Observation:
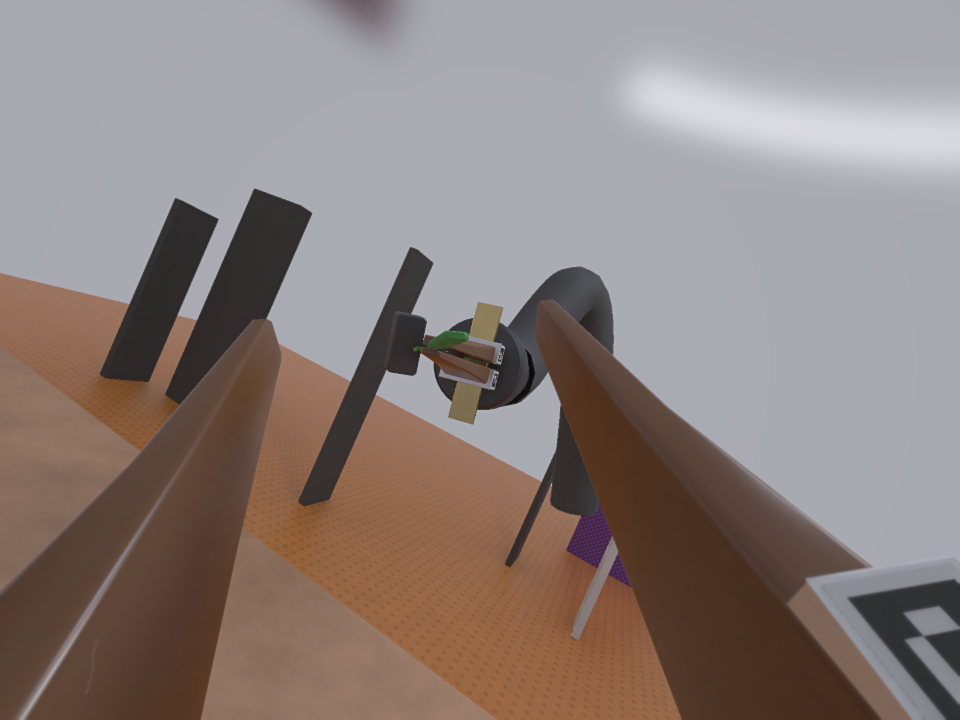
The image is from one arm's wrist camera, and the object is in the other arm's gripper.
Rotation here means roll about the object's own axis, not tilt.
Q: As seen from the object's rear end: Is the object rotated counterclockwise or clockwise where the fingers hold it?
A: Clockwise
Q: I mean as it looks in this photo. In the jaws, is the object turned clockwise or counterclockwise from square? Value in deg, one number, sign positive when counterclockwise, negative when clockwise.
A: 10
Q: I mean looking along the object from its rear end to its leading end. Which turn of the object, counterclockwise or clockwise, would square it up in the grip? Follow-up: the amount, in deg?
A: Counterclockwise, 10°
